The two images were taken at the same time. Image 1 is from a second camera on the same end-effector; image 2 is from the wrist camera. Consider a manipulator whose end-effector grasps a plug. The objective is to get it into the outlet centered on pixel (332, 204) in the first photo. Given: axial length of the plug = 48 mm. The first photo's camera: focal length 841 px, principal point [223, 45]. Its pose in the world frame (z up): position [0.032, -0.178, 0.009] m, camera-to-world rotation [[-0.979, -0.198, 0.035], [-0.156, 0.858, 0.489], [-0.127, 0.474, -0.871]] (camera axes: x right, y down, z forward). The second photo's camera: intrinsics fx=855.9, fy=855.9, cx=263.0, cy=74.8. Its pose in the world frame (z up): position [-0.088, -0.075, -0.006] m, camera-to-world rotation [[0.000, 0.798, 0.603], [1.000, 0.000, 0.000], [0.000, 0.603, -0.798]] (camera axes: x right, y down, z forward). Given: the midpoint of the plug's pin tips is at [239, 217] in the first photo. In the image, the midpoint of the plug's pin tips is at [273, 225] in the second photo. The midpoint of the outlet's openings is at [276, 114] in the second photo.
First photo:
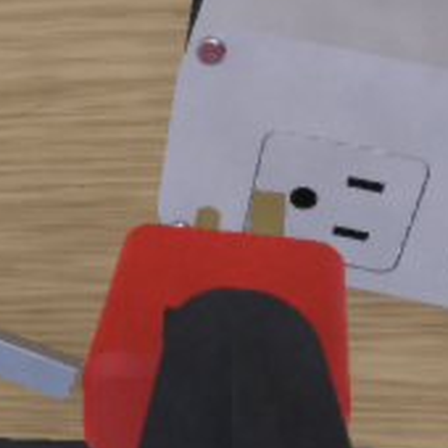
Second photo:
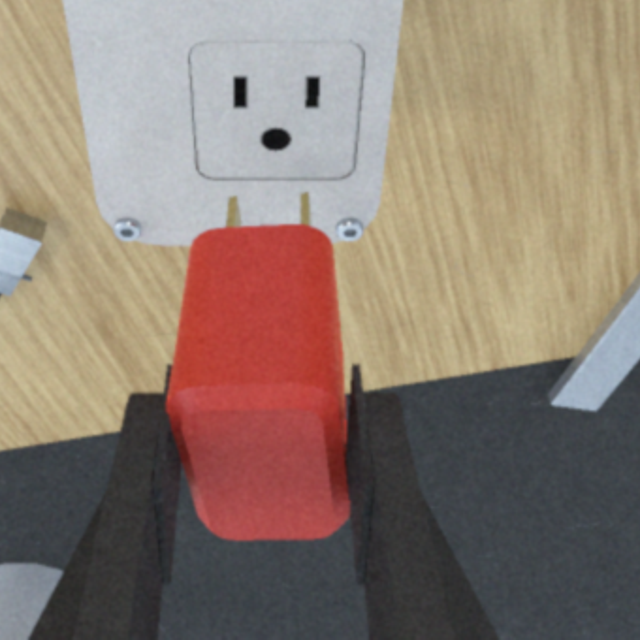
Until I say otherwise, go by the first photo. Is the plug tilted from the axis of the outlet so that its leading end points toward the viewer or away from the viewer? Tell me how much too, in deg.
Away, 2 deg
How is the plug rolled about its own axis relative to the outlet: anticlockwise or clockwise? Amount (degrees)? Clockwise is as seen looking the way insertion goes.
Anticlockwise, 6 deg
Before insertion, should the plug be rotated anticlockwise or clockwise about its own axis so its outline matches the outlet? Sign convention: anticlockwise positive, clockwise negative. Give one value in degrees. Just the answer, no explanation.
-6
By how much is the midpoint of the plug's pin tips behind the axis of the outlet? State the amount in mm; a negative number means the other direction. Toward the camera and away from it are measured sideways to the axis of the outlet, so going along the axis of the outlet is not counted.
-2.6
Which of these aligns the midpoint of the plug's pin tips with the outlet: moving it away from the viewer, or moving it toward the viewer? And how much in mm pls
Away, 2.6 mm
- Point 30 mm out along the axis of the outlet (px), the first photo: [330, 318]
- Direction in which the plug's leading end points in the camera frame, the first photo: [0.10, -0.44, 0.89]
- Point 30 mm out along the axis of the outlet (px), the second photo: [278, 241]
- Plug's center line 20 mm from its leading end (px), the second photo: [269, 314]
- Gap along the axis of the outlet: 10.3 mm
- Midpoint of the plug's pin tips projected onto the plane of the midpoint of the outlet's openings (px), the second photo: [273, 186]
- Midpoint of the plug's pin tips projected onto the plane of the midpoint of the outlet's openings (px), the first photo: [245, 184]
